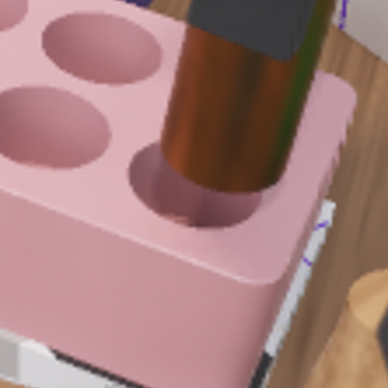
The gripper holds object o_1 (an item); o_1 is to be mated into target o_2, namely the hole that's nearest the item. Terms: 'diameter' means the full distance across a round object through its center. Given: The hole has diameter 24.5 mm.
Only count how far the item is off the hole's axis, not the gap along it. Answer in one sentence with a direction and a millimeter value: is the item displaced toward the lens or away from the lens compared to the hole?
It is displaced 2 mm toward the lens.
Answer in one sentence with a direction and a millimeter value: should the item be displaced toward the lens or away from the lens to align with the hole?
It should be displaced 2 mm away from the lens.
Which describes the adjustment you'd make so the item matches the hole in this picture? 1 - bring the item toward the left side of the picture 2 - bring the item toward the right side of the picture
1
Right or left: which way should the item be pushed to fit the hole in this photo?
It should be pushed to the left.
